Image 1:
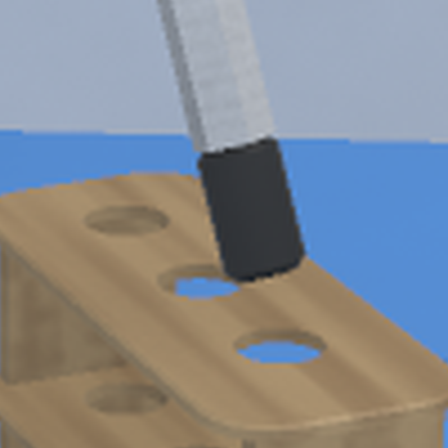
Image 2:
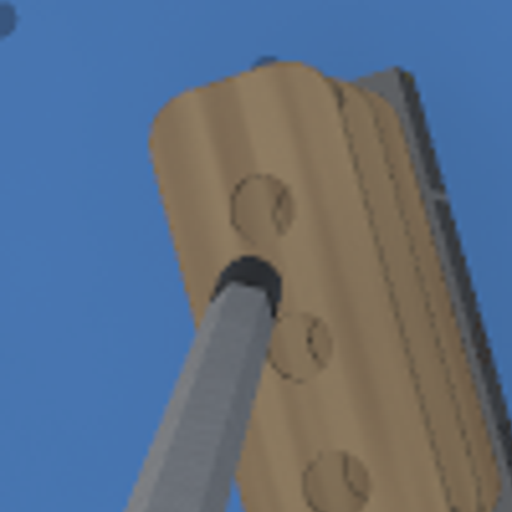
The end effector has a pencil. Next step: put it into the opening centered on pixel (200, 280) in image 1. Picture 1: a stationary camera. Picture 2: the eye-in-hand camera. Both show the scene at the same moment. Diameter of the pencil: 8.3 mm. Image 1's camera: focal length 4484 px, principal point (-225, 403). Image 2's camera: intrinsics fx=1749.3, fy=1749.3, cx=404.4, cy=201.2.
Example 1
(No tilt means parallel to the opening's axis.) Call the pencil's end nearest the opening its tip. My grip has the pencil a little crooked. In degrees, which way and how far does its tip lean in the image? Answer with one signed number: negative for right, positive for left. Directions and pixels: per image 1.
-14°
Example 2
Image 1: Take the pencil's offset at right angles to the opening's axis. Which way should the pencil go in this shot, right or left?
It should go left.
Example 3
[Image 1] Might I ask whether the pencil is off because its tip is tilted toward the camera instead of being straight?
Yes
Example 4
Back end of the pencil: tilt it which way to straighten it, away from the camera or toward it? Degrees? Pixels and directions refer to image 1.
Toward the camera, 13°
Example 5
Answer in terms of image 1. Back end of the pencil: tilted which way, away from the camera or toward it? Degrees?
Away from the camera, 13°
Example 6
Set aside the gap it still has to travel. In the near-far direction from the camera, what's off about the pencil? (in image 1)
It's too near the camera.
